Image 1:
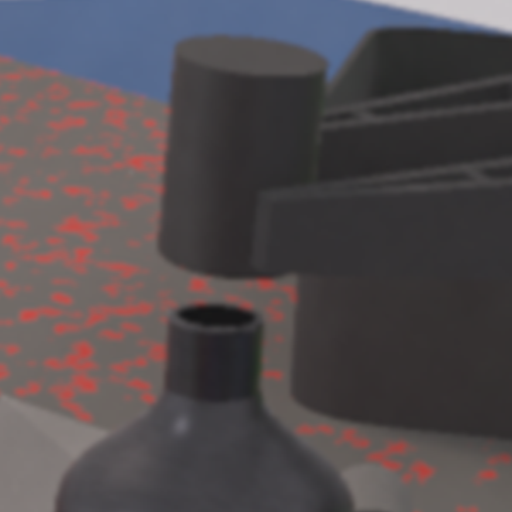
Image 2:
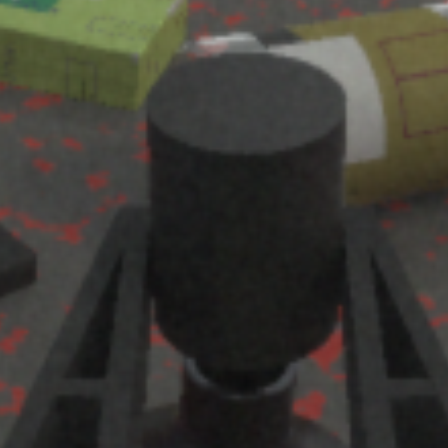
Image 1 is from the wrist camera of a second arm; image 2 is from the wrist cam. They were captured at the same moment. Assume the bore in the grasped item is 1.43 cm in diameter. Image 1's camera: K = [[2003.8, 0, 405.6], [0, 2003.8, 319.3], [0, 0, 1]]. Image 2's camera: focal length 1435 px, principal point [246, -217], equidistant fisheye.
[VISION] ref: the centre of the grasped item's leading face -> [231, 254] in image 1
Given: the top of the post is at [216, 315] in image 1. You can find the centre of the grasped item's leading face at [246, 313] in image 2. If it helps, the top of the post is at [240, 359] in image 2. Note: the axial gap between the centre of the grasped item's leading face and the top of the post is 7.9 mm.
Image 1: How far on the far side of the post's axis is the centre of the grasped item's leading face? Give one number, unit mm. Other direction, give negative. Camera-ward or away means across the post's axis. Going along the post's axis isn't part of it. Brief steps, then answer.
Image 1: lower end at [231, 254], post at [216, 315]
Image 2: lower end at [246, 313], post at [240, 359]
Let g be the gap along the axis, d the offset away from image 1's camera, and s the offset to the right in image 1
s ≈ 1.5 mm
In image 1 it looks 7.8 mm out along the axis: 0.95 g + 0.31 d = 7.8
In image 2 it looks 0.1 mm across the axis (right is positive): 0.9 d - 0.44 s = 0.1
Solving: g = 7.9 mm, d = 0.8 mm
Answer: 0.8
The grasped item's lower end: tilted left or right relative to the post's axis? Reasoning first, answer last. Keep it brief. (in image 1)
Lower end at [231, 254]
20 mm back along its center line: [247, 101]
If it were straight, that would be at [240, 98]
The difference has a component of 6.6 px right
At about 8.2 px/mm, that's 6.6 / 8.2 = 0.8 mm
Its top leans asin(0.8 / 20) = 2° that way, so its lower end points left
Answer: Left
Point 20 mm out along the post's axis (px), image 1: [225, 161]
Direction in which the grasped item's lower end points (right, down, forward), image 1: [-0.12, 0.93, 0.35]
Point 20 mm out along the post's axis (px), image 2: [255, 208]
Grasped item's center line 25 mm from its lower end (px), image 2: [246, 107]
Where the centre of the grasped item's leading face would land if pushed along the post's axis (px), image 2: [241, 369]
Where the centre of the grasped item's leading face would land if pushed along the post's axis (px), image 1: [228, 314]
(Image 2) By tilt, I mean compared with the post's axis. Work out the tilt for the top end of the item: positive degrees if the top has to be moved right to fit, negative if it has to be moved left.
+4°
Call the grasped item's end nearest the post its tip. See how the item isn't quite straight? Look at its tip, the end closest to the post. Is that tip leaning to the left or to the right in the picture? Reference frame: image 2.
Right
